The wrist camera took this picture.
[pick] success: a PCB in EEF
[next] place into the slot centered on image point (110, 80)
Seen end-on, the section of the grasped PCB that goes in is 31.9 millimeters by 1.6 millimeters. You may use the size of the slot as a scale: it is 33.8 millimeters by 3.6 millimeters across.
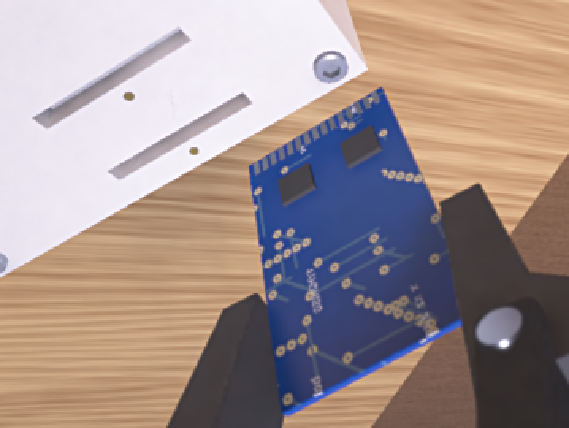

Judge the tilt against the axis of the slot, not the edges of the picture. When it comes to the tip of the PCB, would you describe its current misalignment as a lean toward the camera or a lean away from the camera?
Away
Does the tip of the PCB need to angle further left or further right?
Further right
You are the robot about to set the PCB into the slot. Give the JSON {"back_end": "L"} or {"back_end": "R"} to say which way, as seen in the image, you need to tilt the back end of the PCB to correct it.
{"back_end": "L"}
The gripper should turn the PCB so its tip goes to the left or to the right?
So the tip goes to the right.
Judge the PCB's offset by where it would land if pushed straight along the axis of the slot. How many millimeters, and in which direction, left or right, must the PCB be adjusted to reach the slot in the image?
37.7 mm, left
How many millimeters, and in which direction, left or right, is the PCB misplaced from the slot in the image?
37.7 mm, right
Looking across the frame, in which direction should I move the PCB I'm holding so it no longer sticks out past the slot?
To the left.
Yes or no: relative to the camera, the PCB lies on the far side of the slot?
Yes
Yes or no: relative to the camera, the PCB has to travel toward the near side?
Yes
